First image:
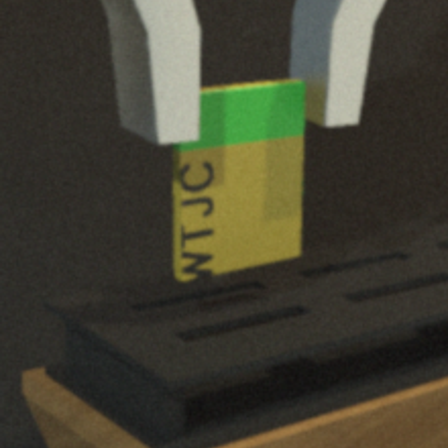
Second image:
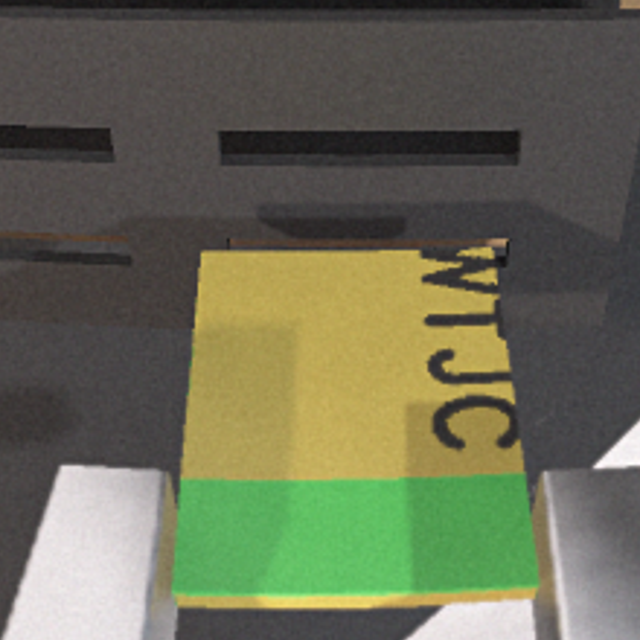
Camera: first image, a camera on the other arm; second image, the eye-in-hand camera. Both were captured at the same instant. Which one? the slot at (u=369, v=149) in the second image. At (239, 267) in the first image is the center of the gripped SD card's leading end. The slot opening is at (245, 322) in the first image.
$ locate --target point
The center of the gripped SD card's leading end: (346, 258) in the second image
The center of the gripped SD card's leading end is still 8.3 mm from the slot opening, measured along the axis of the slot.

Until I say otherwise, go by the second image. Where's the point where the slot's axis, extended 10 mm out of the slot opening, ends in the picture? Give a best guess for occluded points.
(371, 232)
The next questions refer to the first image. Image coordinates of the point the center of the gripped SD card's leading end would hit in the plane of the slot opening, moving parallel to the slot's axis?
(238, 310)
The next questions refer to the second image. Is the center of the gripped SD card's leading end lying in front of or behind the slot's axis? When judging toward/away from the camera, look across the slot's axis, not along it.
behind
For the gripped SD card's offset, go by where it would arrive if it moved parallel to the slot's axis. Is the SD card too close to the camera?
No.
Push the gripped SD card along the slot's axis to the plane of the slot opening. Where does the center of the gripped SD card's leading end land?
(347, 190)
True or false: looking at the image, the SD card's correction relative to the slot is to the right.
True
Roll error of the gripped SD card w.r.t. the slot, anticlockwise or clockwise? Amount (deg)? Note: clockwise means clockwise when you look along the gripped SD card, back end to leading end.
0°
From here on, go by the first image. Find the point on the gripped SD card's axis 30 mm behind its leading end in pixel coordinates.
(241, 97)
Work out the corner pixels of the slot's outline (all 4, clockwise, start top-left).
(172, 333), (299, 304), (313, 312), (186, 341)
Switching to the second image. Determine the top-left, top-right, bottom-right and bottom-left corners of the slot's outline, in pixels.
(217, 130), (522, 130), (518, 165), (220, 165)
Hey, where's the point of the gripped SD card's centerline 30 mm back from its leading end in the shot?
(355, 576)
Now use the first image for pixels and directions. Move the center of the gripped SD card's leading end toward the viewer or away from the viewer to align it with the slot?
toward
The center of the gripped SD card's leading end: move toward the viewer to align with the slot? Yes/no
yes
